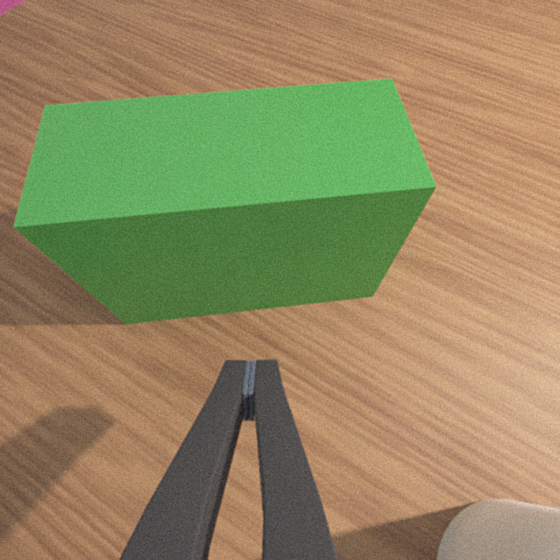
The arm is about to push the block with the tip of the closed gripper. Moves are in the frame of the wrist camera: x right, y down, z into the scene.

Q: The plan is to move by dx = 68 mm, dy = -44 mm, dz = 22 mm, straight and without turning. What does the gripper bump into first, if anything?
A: Nothing
